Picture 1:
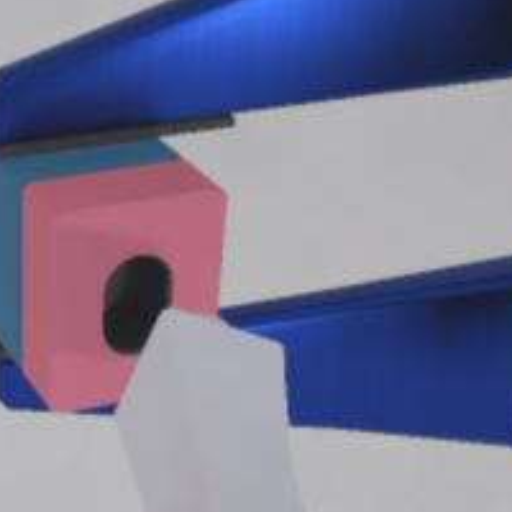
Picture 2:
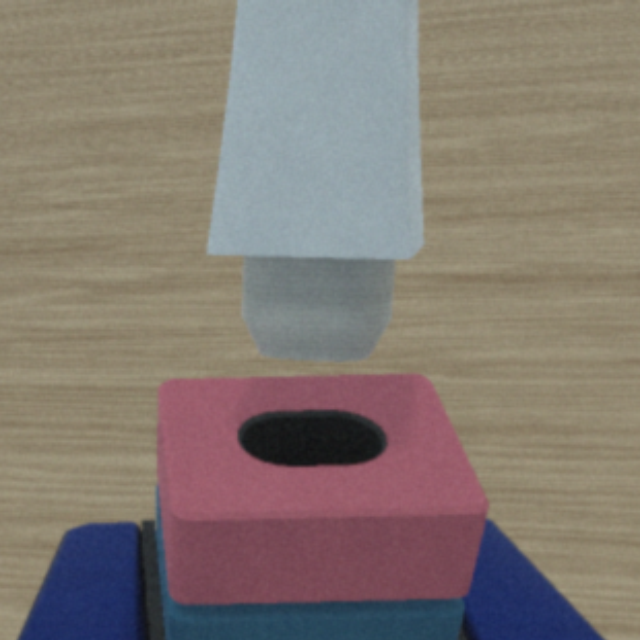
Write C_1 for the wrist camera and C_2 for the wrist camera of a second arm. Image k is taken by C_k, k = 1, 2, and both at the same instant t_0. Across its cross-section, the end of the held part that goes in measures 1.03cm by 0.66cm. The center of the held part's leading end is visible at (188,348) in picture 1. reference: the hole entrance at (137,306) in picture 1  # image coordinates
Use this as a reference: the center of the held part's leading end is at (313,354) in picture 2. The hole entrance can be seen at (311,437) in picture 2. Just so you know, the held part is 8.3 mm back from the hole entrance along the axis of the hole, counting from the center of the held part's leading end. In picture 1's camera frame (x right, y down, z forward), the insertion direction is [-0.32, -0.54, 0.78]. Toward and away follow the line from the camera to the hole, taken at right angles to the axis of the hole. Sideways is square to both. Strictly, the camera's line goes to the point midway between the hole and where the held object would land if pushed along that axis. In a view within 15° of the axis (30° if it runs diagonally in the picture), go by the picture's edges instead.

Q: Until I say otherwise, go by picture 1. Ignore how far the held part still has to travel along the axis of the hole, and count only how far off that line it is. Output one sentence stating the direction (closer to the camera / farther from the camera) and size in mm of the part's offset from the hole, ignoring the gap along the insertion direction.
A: The part is 2 mm farther from the camera.
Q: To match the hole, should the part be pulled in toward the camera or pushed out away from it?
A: Pulled in
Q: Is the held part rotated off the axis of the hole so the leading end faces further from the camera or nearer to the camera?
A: Further
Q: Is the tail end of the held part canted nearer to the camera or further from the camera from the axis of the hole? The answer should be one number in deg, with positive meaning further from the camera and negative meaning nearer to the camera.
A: -14
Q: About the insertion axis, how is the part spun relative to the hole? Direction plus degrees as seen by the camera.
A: CW 20°
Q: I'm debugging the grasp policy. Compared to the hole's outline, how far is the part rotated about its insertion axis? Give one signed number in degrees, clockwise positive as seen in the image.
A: 20°
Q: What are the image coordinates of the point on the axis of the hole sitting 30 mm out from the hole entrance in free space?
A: (282,458)
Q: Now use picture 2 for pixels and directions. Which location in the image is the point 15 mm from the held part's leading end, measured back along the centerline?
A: (324,131)
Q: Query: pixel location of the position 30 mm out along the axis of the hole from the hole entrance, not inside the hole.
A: (359,25)
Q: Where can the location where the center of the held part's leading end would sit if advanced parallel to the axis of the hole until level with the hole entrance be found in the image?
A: (303,450)
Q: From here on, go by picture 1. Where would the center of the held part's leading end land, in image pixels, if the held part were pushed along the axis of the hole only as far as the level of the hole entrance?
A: (153,311)
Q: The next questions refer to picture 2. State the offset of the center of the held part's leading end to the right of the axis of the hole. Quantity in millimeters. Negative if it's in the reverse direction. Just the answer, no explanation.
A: -1
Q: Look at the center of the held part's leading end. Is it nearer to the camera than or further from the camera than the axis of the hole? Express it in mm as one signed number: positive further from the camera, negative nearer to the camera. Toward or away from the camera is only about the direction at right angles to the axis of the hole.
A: -2
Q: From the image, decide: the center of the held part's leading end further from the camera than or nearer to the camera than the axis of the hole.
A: Nearer
